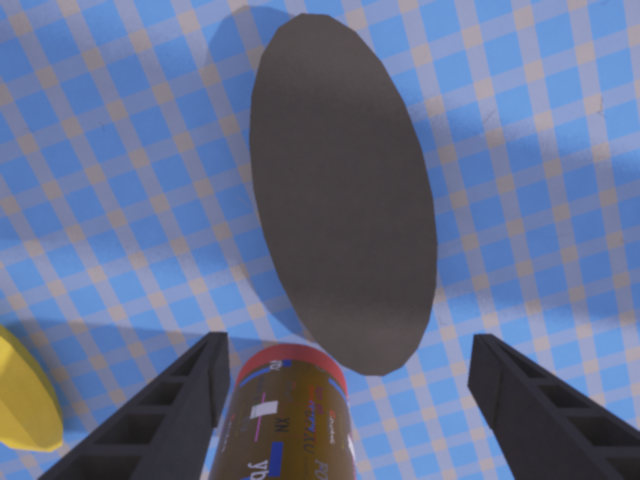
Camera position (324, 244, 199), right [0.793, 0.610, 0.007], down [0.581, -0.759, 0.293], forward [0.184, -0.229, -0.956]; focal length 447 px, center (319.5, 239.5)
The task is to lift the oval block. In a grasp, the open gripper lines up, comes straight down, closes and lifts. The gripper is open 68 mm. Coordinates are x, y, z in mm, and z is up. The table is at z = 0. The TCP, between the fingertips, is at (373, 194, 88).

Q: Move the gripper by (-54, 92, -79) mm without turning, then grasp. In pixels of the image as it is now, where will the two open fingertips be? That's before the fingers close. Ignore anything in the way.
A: (286, 2) and (464, 5)

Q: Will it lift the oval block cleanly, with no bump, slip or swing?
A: No
